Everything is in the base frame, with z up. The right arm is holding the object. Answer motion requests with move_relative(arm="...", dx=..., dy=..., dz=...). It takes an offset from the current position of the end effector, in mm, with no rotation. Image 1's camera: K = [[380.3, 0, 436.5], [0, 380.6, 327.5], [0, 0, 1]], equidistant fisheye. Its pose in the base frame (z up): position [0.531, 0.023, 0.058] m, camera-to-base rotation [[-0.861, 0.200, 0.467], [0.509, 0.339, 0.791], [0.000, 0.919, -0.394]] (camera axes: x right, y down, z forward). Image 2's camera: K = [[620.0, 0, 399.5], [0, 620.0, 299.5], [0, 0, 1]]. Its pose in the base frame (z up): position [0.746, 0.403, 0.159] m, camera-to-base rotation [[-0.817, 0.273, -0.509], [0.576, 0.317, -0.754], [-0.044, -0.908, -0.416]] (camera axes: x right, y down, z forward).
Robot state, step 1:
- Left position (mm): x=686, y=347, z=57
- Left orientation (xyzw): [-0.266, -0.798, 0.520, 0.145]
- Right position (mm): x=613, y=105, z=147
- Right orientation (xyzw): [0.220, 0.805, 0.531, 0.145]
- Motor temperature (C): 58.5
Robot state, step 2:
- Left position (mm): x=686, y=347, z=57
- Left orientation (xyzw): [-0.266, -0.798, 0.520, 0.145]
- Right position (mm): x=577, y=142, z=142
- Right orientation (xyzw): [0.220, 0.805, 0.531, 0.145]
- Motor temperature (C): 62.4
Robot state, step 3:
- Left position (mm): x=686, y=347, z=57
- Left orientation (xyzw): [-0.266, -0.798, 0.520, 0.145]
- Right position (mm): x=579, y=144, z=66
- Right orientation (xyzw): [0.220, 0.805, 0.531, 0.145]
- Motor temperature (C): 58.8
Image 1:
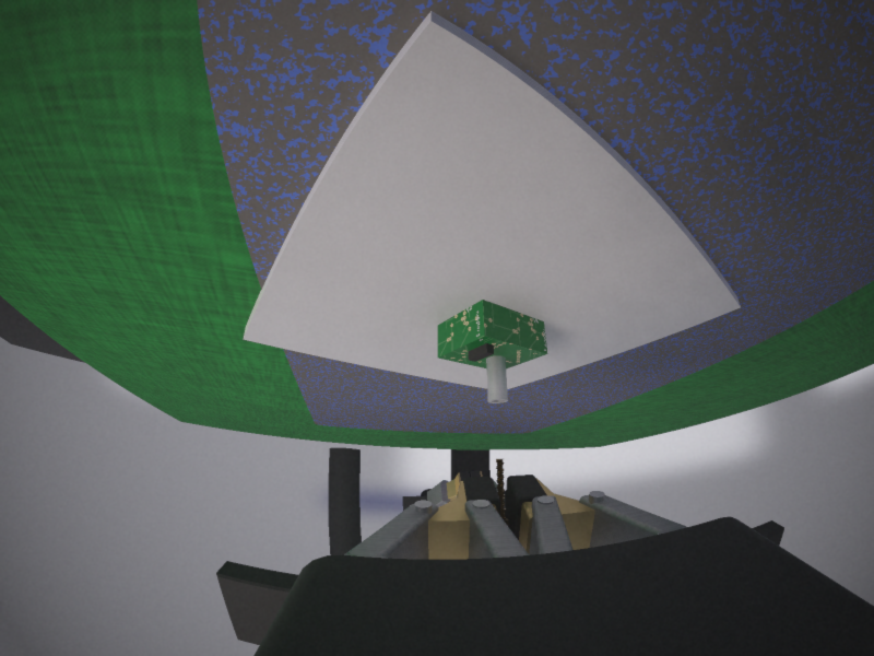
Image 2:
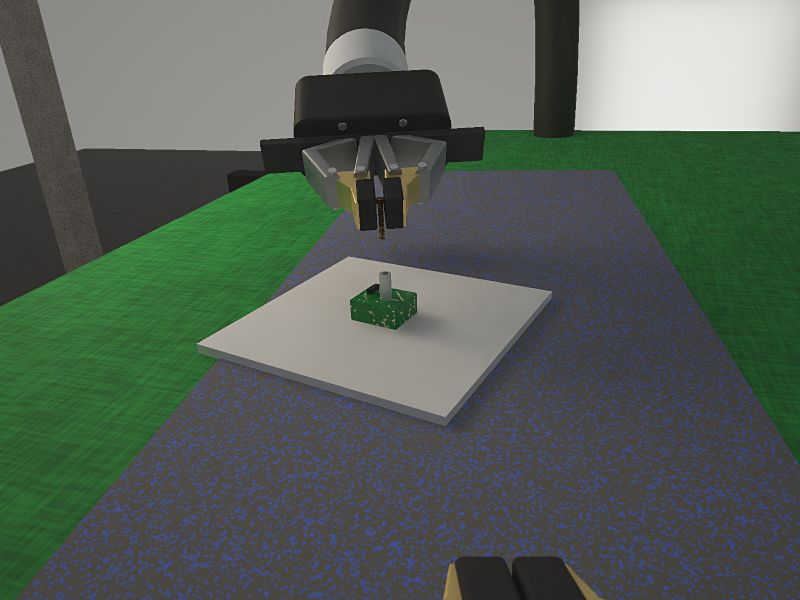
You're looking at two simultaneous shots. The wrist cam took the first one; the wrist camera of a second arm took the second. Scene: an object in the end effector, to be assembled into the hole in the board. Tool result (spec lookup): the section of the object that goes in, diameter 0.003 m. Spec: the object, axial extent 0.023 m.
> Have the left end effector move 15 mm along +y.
move_relative(arm="left", dx=0, dy=15, dz=0)
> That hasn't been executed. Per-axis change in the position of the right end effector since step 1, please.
x=-34, y=39, z=-81
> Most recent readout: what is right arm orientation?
[0.220, 0.805, 0.531, 0.145]
